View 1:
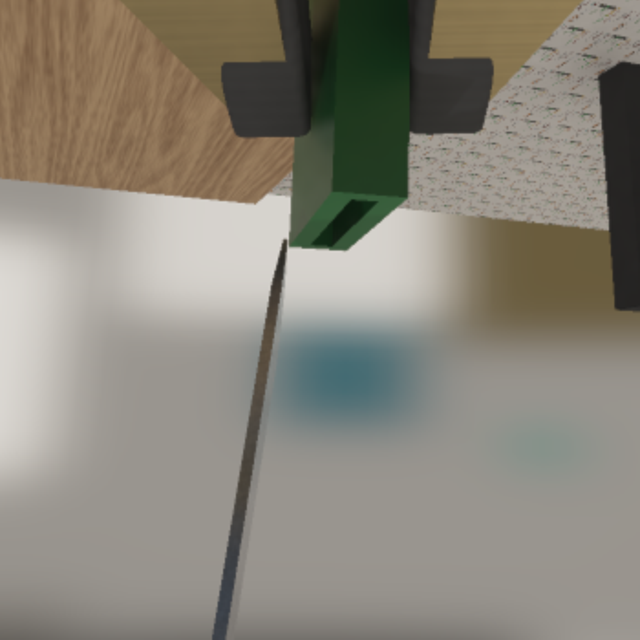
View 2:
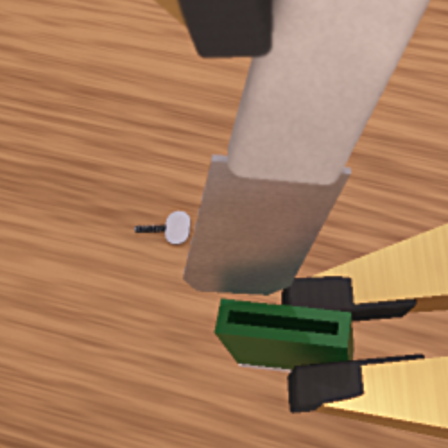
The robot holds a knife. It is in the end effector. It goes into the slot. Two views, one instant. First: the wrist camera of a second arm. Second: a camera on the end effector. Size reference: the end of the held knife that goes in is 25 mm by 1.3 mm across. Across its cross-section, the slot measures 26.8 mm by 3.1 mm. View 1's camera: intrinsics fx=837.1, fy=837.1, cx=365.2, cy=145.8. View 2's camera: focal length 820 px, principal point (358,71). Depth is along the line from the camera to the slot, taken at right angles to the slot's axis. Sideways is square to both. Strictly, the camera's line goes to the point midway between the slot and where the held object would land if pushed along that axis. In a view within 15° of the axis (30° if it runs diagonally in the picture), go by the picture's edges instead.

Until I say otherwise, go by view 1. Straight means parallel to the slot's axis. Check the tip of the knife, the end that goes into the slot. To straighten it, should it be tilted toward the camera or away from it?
Toward the camera
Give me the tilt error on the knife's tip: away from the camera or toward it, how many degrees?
Away from the camera, 16.0°
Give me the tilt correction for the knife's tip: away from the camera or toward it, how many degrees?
Toward the camera, 16.0°
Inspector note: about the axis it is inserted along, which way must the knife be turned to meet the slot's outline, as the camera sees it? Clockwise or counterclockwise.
clockwise
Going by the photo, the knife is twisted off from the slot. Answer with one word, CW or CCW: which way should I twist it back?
CW
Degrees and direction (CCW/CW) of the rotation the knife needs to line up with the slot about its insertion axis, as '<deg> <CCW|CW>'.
7.7 CW
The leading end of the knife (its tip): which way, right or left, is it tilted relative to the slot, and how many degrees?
Right, 5.0°
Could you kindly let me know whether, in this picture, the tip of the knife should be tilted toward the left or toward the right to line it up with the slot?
The tip should be tilted toward the left.
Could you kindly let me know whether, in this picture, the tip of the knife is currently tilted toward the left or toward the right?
The tip is tilted toward the right.
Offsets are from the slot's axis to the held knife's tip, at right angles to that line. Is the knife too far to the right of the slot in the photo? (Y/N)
N
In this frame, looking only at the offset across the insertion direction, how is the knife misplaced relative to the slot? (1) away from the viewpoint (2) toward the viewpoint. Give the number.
1
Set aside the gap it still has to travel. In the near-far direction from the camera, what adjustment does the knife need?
Move it nearer the camera.
